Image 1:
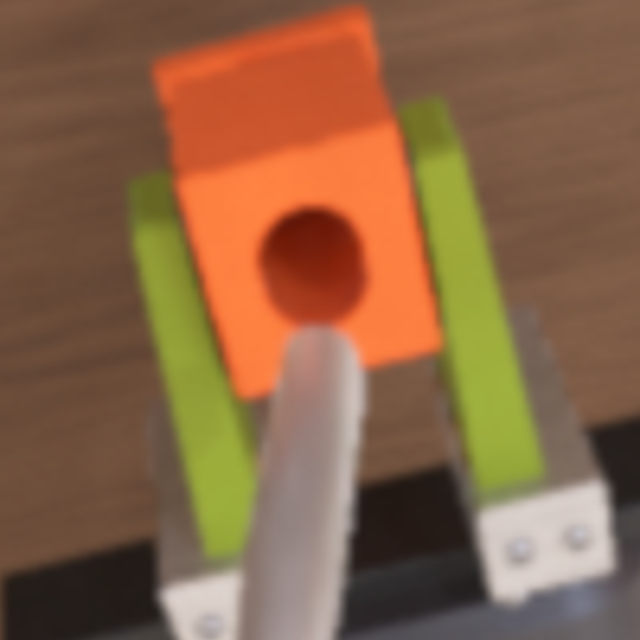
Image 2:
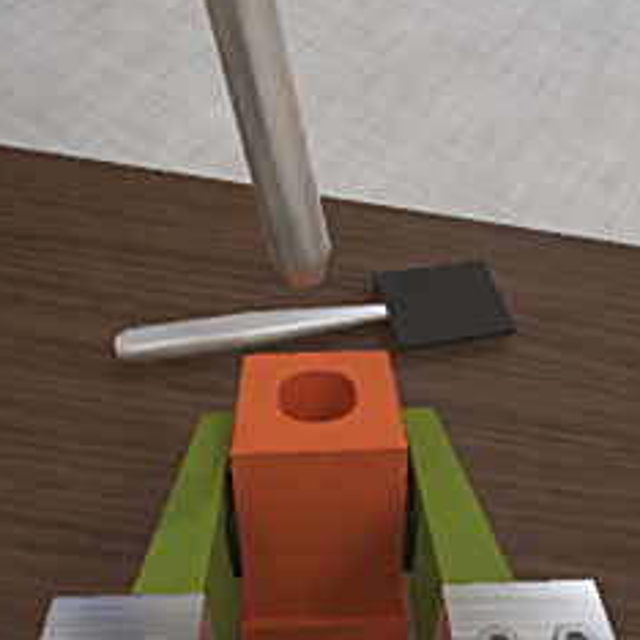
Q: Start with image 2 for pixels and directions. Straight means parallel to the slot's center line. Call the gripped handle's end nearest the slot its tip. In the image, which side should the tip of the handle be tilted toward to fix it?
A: Left
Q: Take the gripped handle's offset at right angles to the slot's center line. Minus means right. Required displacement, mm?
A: -1 mm
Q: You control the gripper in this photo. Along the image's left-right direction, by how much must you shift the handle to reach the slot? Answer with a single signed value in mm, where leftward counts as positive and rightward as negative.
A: -1 mm
